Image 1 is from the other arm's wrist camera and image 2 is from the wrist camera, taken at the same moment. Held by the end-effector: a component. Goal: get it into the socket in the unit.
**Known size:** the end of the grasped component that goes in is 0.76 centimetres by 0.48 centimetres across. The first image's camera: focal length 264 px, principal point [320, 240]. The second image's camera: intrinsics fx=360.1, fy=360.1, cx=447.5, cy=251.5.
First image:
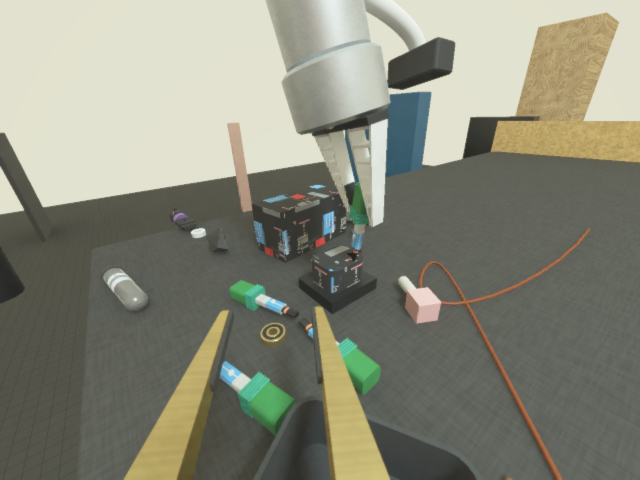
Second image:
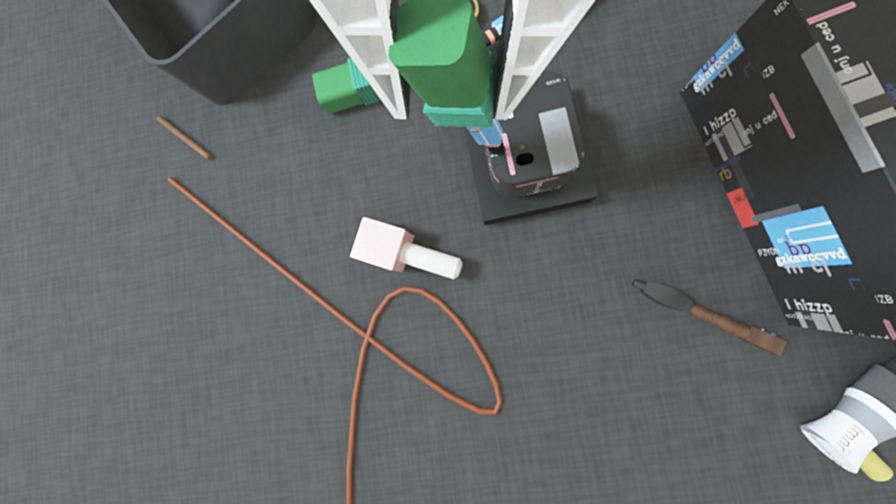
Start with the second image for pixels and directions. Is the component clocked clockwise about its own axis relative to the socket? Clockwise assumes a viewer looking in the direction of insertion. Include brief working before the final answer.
Across its tip, its midline runs from [490, 149] to [505, 150]
Matched to the socket, that would run from [490, 152] to [505, 147]
So it's rolled about 22° clockwise
Answer: Yes

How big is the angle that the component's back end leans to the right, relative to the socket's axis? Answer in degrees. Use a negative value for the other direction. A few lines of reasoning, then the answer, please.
Tip at [497, 150]
50 mm back along its center line: [467, 98]
If it were straight, that would be at [498, 92]
The difference has a component of 30.4 px to the left
At about 3.06 px/mm, that's 30.4 / 3.06 = 9.9 mm
Its back end leans asin(9.9 / 50) = 11° that way, so its tip points to the right
Answer: -11

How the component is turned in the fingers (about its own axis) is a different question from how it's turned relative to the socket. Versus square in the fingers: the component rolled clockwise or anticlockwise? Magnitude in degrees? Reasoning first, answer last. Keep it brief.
Across its tip, its midline runs from [490, 149] to [505, 150]
Square in the fingers, that would run from [489, 151] to [505, 149]
So it's rolled about 10° clockwise
Answer: Clockwise, 10 degrees

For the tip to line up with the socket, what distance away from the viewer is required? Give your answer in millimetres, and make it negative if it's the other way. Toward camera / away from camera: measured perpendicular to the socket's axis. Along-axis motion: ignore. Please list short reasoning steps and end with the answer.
The second image: tip at [497, 150], socket at [524, 159]
The first image: tip at [353, 259], socket at [350, 254]
Let g be the gap along the axis, d the offset away from the second image's camera, and s the offset to the right in the second image
s ≈ -12.6 mm
In the second image it looks 1.8 mm out along the axis: 0.34 g + 0.93 d + 0.1 s = 1.8
In the first image it looks -4.8 mm out along the axis: 0.88 g - 0.22 d + 0.43 s = -4.8
Solving: g = 1.4 mm, d = 2.8 mm
Answer: -2.8

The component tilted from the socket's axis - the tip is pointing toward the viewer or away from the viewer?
Away

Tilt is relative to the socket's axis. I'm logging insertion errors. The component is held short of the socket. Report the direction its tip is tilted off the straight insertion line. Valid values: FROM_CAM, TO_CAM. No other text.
FROM_CAM

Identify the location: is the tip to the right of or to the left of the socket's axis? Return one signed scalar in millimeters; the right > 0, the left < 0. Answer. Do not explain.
-12.6

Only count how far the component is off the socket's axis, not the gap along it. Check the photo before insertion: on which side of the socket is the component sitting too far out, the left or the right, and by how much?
The left, 12.6 mm
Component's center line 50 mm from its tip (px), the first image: [361, 219]
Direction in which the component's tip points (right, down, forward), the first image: [-0.07, 0.81, 0.58]
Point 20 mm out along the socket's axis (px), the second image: [528, 141]
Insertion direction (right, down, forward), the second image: [0.13, 0.10, 0.99]
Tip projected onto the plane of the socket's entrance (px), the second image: [497, 151]
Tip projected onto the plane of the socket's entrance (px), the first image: [353, 260]
